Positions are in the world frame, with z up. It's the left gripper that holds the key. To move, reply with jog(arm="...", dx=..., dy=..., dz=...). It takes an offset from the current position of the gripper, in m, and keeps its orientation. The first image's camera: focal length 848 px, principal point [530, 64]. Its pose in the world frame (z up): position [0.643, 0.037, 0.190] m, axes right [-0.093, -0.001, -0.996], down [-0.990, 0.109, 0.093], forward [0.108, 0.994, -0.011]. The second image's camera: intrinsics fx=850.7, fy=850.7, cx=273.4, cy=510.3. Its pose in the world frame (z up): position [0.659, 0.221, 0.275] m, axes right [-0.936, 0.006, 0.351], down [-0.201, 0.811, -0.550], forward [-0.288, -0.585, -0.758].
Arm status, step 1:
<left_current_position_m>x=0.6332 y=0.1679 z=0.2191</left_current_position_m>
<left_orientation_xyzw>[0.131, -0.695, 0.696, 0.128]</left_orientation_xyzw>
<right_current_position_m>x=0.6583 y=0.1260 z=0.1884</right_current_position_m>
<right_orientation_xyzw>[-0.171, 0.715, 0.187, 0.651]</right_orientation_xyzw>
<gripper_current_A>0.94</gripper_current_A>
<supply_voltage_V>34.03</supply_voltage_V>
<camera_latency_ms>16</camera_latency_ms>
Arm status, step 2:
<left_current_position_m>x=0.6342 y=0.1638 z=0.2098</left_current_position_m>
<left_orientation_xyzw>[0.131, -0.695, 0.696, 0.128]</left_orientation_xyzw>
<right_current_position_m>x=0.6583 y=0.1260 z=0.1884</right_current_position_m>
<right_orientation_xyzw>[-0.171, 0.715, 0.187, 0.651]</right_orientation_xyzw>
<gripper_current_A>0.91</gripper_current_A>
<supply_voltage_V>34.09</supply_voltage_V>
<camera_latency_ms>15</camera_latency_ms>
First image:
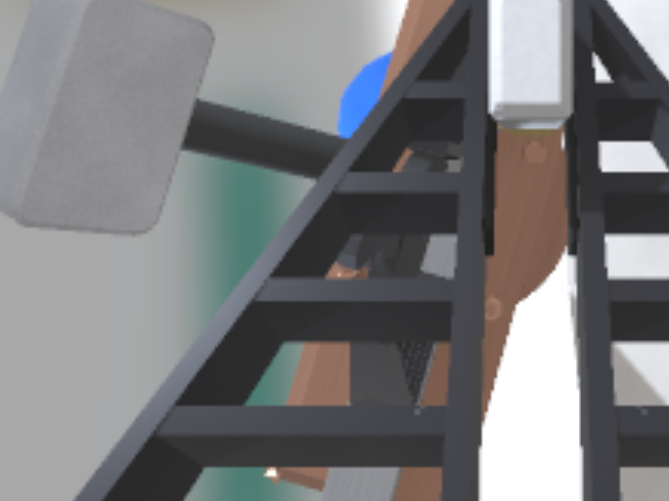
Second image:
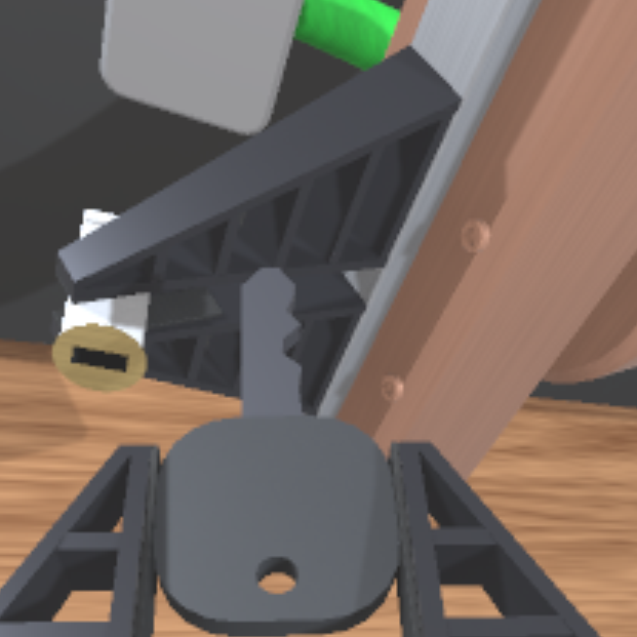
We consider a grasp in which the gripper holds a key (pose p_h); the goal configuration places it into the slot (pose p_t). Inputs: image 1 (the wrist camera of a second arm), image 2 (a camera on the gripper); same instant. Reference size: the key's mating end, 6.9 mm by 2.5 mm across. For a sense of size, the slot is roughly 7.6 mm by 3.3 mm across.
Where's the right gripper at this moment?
x=0.6583 y=0.1260 z=0.1884
